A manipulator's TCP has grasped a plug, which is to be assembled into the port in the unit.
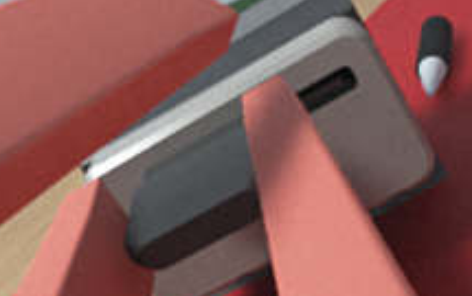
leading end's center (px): [203, 149]
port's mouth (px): [294, 108]
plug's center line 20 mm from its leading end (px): [202, 186]
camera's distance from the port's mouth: 19.6 cm
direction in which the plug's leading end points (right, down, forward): [0.00, -0.40, 0.92]
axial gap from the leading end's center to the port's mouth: 2.7 mm
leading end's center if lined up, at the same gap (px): [295, 111]
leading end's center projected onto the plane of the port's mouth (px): [203, 145]
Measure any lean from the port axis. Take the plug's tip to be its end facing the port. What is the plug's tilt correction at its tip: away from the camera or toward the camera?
The tip needs 4° away from the camera.
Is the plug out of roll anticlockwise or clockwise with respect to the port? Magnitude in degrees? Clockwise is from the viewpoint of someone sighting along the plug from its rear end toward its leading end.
0 degrees
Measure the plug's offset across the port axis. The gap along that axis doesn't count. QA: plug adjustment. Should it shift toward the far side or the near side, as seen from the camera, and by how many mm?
Near side, 7.9 mm
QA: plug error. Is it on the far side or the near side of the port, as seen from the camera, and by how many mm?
Far side, 7.9 mm
